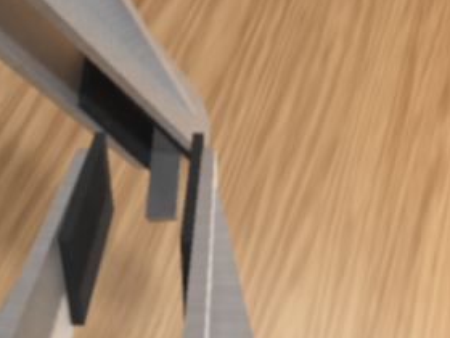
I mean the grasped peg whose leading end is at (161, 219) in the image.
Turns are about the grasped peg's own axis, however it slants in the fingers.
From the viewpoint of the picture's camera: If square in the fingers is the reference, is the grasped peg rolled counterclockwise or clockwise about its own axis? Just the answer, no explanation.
clockwise
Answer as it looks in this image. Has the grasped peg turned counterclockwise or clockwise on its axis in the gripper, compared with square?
clockwise
